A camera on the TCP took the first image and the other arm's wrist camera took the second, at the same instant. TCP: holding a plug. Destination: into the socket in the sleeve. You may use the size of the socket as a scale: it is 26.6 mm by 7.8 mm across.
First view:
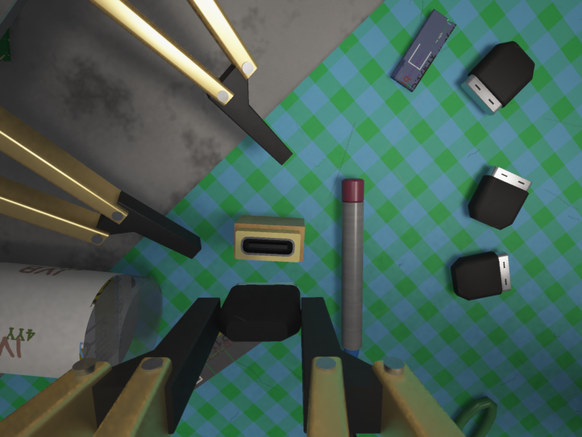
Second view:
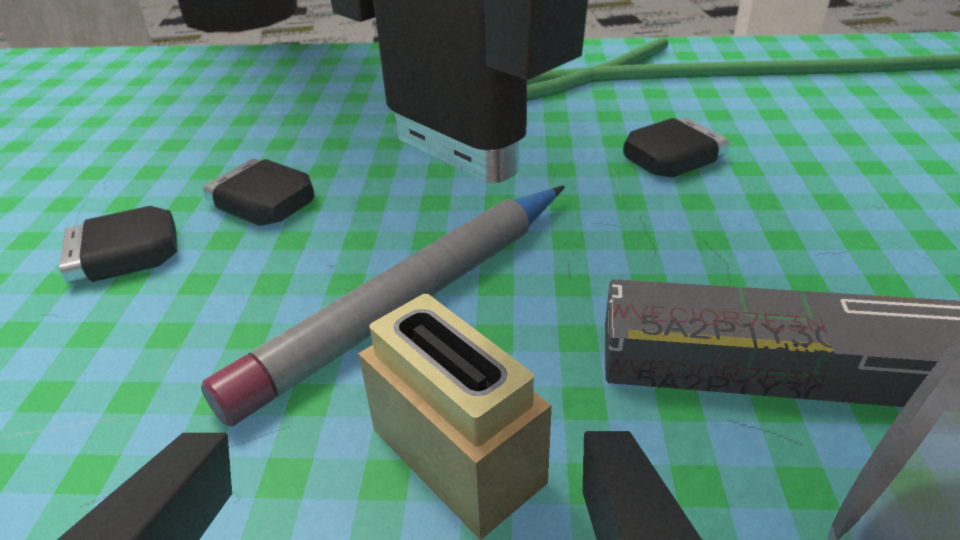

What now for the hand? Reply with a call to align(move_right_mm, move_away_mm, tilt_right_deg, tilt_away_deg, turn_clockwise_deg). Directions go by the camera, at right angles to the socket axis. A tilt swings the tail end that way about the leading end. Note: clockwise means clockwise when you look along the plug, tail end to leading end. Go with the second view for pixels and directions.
align(-4.1, -7.1, 0, 0, 3)
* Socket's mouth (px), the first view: [267, 246]
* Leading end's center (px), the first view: [266, 290]
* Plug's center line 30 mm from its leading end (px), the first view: [258, 326]
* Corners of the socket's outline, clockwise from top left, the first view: [243, 238], [293, 240], [292, 254], [242, 252]
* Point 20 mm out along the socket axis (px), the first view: [264, 257]
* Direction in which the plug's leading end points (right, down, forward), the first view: [0.00, -0.18, 0.98]
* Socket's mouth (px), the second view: [447, 349]
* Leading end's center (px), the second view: [455, 153]
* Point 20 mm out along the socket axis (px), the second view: [441, 271]
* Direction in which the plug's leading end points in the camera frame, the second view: [0.03, 0.79, 0.62]
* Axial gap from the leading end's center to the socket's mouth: 40.2 mm
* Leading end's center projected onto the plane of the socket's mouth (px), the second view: [466, 324]
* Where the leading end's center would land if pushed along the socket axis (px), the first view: [273, 260]
